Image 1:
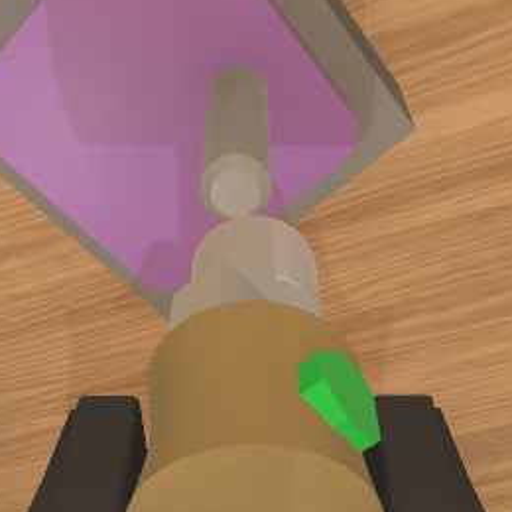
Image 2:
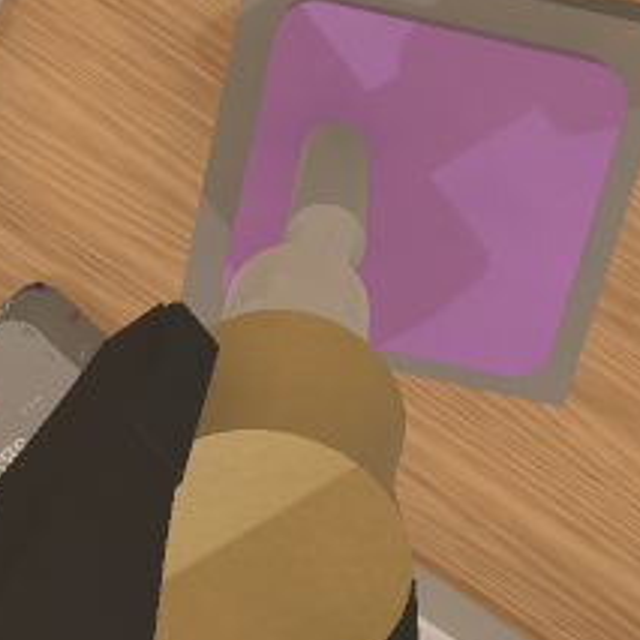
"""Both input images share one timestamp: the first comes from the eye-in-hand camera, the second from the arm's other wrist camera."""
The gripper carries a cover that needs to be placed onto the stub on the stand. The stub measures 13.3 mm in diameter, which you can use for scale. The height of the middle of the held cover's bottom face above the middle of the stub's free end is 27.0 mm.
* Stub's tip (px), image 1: (235, 194)
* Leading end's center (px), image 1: (254, 271)
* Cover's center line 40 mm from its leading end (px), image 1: (254, 453)
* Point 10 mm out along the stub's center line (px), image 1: (234, 221)
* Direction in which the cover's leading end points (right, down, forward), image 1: [0.00, -0.72, 0.70]
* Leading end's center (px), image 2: (297, 308)
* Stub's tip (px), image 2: (324, 247)
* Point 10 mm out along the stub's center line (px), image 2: (321, 273)
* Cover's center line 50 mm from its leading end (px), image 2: (261, 548)
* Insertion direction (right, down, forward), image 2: [0.05, -0.27, 0.96]
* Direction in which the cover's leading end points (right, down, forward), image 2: [0.05, -0.27, 0.96]
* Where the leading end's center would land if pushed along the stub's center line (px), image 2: (309, 232)
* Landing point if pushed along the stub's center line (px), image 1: (253, 191)
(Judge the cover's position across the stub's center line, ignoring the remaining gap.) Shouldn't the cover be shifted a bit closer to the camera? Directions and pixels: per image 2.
No
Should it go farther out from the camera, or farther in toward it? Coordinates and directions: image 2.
Farther out from the camera, 2 mm.
